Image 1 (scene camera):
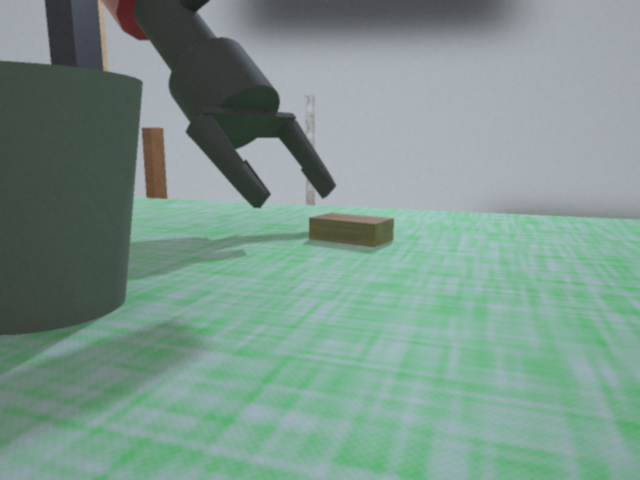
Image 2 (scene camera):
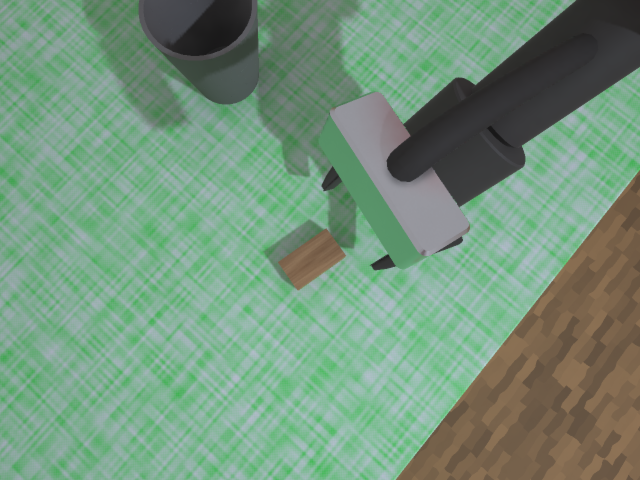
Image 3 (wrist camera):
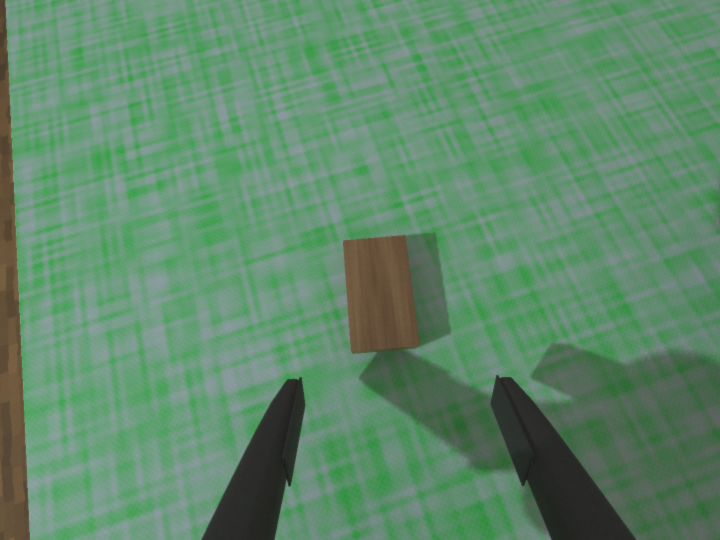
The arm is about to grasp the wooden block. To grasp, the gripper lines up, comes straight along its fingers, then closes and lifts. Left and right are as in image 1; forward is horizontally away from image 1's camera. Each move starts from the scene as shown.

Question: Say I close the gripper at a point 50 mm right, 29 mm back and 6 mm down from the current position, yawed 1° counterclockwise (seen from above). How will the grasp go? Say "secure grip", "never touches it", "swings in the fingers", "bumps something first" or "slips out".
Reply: never touches it

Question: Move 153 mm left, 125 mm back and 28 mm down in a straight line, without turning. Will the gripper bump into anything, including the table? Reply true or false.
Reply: true

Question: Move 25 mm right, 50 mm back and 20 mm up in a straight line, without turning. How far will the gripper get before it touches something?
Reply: All the way

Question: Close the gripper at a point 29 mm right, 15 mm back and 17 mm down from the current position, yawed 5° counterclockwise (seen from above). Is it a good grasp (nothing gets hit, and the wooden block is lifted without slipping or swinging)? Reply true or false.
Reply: true

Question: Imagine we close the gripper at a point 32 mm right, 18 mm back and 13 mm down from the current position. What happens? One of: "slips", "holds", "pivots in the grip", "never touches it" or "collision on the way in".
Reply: holds

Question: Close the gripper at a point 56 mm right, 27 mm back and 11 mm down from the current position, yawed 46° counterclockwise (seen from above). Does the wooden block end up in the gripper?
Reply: No.

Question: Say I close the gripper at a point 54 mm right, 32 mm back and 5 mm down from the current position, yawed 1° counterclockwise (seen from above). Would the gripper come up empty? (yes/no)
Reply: yes

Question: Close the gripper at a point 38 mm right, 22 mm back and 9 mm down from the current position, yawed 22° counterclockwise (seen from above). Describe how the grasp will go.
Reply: It's held firmly, and lifts cleanly.

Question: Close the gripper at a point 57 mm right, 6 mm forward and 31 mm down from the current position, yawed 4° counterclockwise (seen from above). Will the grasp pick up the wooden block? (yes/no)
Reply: no

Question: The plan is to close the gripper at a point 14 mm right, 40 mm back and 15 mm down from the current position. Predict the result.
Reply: A finger hits the wooden block on the way in.

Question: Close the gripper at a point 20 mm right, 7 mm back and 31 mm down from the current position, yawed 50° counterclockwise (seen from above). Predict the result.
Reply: A finger hits the table on the way in.

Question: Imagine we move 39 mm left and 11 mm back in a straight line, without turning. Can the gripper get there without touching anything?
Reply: Yes.
